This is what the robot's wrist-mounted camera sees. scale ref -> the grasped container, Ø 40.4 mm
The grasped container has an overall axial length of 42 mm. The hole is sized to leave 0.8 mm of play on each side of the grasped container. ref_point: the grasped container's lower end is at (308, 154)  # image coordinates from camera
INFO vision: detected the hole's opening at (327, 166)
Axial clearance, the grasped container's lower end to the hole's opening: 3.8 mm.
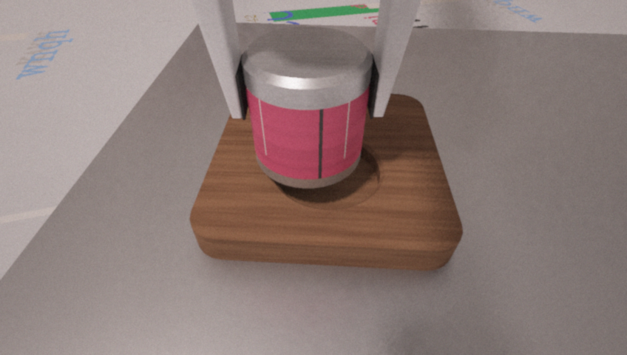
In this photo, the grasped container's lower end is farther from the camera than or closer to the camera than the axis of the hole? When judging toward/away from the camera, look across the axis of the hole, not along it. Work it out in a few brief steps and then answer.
Lower end at (308, 154), hole at (327, 166)
Gap along the axis ≈ 3.8 mm
Pushed straight in, it lands at (308, 161)
Its miss has a component of 4.2 px farther from the camera
Scale that way ≈ 1.69 px/mm
Offset = 4.2 / 1.69 = 2.5 mm
Answer: farther
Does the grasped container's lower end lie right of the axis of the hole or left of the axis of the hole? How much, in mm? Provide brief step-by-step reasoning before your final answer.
Lower end at (308, 154), hole at (327, 166)
Gap along the axis ≈ 3.8 mm
Pushed straight in, it lands at (308, 161)
Its miss has a component of 19.3 px left
Scale that way ≈ 2.5 px/mm
Offset = 19.3 / 2.5 = 7.7 mm
Answer: 7.7 mm left
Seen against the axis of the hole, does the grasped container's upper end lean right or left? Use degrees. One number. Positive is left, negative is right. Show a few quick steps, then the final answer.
Lower end at (308, 154)
30 mm back along its center line: (307, 86)
If it were straight, that would be at (308, 85)
The difference has a component of 1.0 px left
At about 3.01 px/mm, that's 1.0 / 3.01 = 0.3 mm
Its upper end leans asin(0.3 / 30) = 1° that way, so its lower end points right
Answer: 1
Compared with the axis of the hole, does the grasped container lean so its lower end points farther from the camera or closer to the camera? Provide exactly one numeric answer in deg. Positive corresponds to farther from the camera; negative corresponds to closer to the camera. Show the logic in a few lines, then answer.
Lower end at (308, 154)
30 mm back along its center line: (307, 86)
If it were straight, that would be at (308, 85)
The difference has a component of 0.2 px closer to the camera
At about 1.53 px/mm, that's 0.2 / 1.53 = 0.1 mm
Its upper end leans asin(0.1 / 30) = 0° that way
Answer: 0
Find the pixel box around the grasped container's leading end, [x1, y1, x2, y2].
[262, 127, 354, 187]
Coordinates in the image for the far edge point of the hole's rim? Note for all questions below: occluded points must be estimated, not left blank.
(327, 134)
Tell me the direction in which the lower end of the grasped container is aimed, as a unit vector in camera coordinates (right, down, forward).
[0.00, 0.71, 0.70]
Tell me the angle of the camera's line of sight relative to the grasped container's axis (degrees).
49
